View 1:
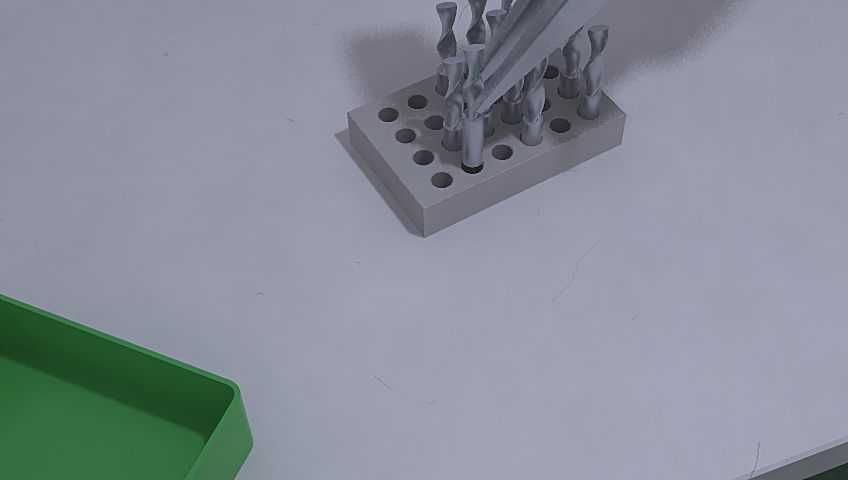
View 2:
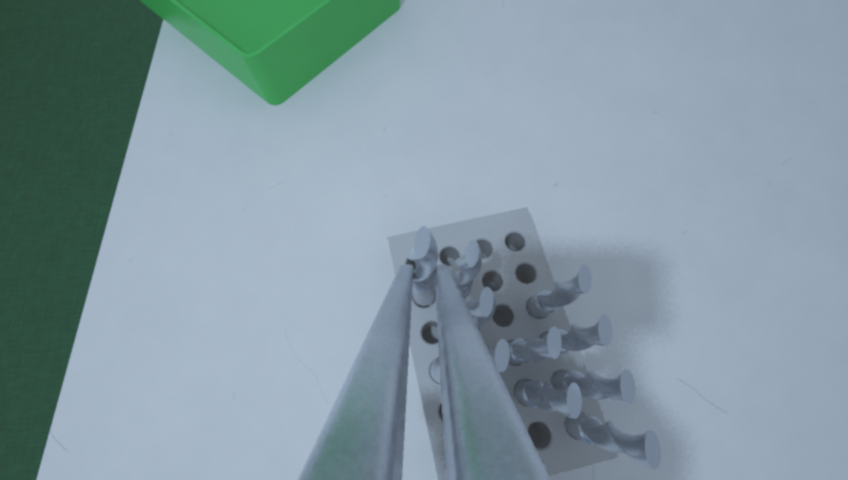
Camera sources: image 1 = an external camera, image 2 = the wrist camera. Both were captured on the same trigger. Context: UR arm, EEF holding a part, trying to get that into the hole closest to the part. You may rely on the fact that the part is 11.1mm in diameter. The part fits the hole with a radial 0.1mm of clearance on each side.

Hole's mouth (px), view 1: [472, 165]
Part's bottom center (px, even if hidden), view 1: [472, 160]
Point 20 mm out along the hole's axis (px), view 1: [472, 138]
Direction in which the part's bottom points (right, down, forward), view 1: [0.02, 0.62, 0.78]
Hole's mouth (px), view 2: [424, 296]
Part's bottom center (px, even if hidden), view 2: [424, 295]
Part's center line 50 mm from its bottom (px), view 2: [423, 268]
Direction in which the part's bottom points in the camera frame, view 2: [0.01, 0.35, 0.93]
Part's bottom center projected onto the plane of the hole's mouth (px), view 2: [424, 296]
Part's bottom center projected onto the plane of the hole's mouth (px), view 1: [472, 165]
